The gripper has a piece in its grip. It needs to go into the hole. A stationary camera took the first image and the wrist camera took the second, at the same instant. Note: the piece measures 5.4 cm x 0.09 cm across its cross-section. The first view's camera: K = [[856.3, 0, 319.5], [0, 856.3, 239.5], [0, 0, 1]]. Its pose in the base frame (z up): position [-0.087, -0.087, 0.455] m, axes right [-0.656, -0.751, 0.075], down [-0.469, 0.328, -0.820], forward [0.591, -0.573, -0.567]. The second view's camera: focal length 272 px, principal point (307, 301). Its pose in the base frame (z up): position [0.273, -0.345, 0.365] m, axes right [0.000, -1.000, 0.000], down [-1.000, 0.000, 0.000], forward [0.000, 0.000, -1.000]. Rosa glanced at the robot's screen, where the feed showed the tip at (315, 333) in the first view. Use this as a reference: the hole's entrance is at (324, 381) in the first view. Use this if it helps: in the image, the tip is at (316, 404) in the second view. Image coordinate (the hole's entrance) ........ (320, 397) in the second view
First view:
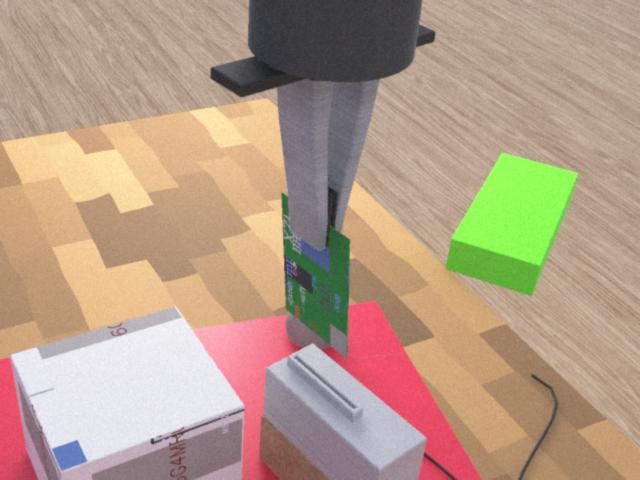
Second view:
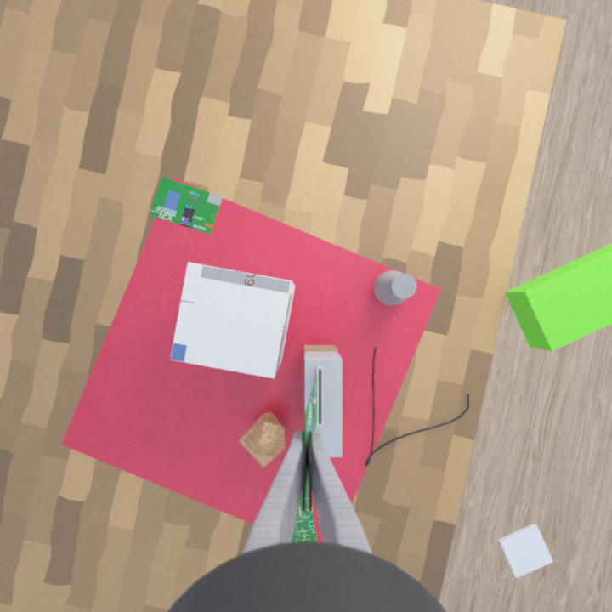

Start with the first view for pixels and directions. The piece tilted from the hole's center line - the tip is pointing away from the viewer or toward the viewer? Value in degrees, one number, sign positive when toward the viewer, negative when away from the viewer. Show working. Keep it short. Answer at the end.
If it were straight, the piece would be seen about 49° from end-on
It's seen about 45° from end-on
Its tail end leans 49 - 45 = 4° toward the viewer, so its tip points away from the viewer
Final answer: -4

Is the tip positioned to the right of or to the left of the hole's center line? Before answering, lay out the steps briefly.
Tip at (315, 333), hole at (324, 381)
Gap along the axis ≈ 36.2 mm
Pushed straight in, it lands at (311, 378)
Its miss has a component of 13.2 px to the left
Scale that way ≈ 1.65 px/mm
Offset = 13.2 / 1.65 = 8.0 mm
Final answer: left

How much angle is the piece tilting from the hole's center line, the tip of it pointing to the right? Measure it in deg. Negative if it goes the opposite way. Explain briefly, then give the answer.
Tip at (315, 333)
50 mm back along its center line: (315, 267)
If it were straight, that would be at (322, 264)
The difference has a component of 6.8 px to the left
At about 1.83 px/mm, that's 6.8 / 1.83 = 3.7 mm
Its tail end leans asin(3.7 / 50) = 4° that way, so its tip points to the right
Final answer: +4

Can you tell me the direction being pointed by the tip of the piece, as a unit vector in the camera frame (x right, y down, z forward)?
[0.00, 0.78, 0.62]

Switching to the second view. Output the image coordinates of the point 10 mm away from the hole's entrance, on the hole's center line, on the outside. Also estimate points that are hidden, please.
(320, 401)

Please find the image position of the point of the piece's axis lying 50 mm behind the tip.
(311, 431)

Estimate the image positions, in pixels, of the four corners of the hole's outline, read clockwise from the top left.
(318, 370), (321, 370), (321, 424), (318, 424)

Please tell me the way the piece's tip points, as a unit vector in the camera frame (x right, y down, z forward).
[0.11, 0.00, 0.99]

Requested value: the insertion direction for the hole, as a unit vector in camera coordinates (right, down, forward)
[0.00, 0.00, 1.00]

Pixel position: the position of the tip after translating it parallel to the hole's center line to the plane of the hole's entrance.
(315, 390)
